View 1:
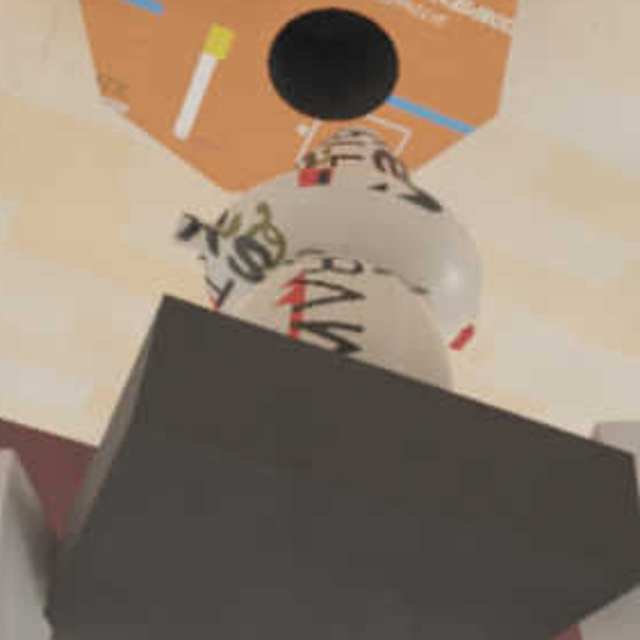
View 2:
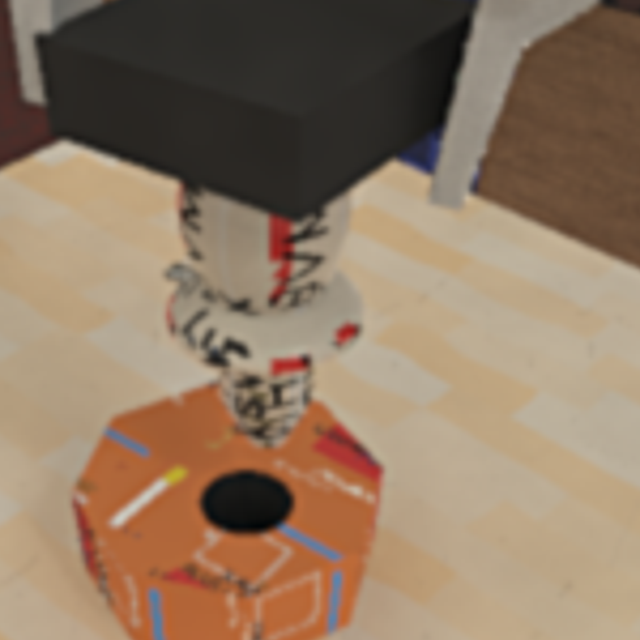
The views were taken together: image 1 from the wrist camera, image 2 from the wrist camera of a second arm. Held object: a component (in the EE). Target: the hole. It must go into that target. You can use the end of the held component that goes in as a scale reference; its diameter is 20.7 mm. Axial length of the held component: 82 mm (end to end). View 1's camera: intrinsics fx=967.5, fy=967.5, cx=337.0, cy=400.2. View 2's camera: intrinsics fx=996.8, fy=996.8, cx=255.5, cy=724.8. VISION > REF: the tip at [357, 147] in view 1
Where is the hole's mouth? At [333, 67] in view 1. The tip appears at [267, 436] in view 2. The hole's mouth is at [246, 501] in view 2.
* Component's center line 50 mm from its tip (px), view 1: [331, 386]
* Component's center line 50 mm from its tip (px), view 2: [264, 217]
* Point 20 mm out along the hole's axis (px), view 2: [247, 436]
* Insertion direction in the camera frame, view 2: [-0.01, 0.57, 0.82]
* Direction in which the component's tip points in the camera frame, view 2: [0.02, 0.60, 0.80]
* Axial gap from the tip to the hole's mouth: 2.1 cm
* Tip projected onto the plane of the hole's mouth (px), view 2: [266, 505]
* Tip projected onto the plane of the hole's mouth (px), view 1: [360, 68]
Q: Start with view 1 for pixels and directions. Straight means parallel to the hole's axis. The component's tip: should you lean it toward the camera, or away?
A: toward
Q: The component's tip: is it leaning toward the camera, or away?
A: away
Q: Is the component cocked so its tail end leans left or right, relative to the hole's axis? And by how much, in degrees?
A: Left, 2 deg
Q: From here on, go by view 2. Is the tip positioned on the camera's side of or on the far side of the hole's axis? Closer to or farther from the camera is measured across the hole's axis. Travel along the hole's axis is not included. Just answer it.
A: Camera's side
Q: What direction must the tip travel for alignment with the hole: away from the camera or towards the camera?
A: Away
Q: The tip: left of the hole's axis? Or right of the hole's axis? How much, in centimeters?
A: Right, 0.5 cm
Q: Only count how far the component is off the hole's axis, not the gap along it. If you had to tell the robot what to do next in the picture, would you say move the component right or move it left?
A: I'd say move it left.
